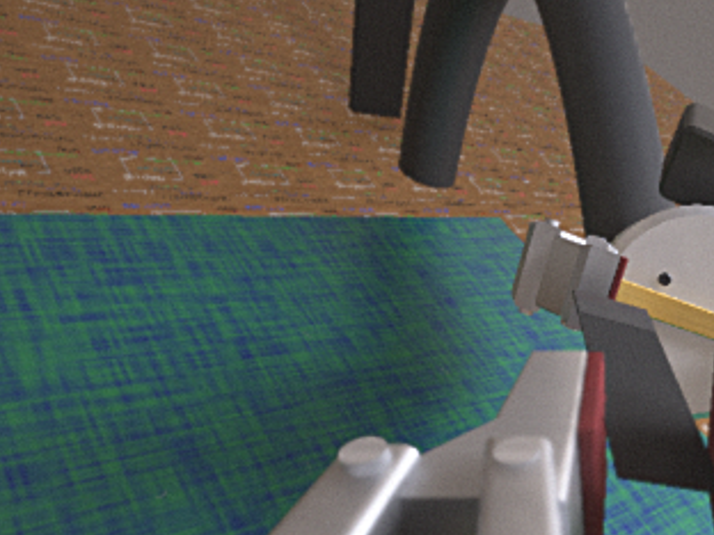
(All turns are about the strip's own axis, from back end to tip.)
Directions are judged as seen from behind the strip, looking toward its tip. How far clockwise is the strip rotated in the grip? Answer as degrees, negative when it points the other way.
21

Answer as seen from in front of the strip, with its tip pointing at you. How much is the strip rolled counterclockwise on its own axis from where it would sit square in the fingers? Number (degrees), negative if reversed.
21
